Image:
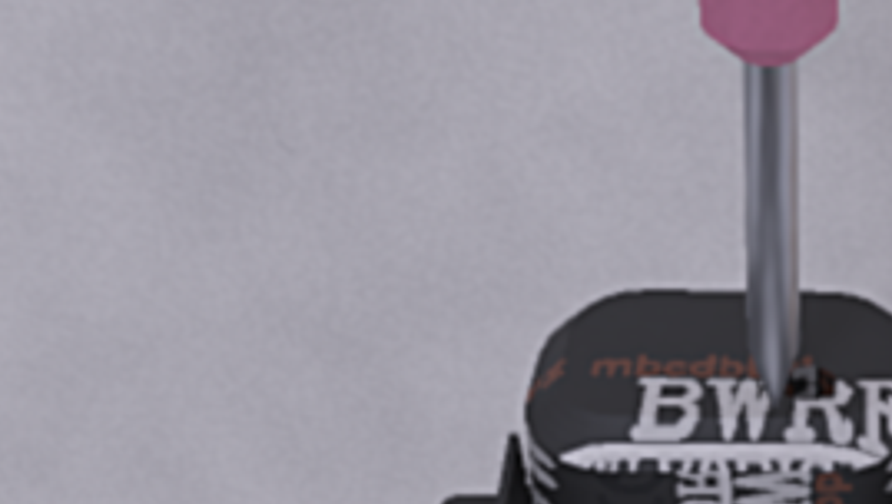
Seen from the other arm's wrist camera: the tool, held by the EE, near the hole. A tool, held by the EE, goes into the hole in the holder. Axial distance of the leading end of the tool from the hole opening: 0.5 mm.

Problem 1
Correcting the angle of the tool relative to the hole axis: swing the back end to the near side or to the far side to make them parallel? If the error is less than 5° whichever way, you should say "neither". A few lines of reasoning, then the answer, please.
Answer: If it were straight, the tool would be seen about 52° from end-on
It's seen about 52° from end-on
Its back end leans 52 - 52 = 0°
Final answer: neither

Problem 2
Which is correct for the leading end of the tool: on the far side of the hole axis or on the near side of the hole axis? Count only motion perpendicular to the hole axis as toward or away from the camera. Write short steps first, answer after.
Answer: Tip at [774, 405], hole at [809, 384]
Gap along the axis ≈ 0.5 mm
Pushed straight in, it lands at [774, 411]
Its miss has a component of 26.5 px to the near side
Scale that way ≈ 10.39 px/mm
Offset = 26.5 / 10.39 = 2.6 mm
Final answer: near side

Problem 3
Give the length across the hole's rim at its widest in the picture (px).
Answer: 57 px

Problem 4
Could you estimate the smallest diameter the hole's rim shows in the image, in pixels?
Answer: 35 px

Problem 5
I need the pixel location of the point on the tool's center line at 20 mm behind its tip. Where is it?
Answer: [770, 111]

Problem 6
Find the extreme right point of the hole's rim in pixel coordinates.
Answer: [837, 383]

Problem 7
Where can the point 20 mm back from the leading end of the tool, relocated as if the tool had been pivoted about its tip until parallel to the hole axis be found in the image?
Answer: [770, 111]
